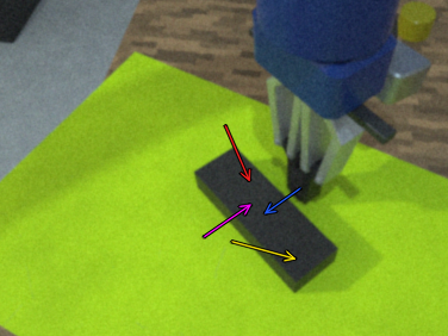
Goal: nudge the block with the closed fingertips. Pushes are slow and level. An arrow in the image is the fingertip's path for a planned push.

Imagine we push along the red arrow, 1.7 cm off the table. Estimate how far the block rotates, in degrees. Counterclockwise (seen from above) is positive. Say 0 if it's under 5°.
0
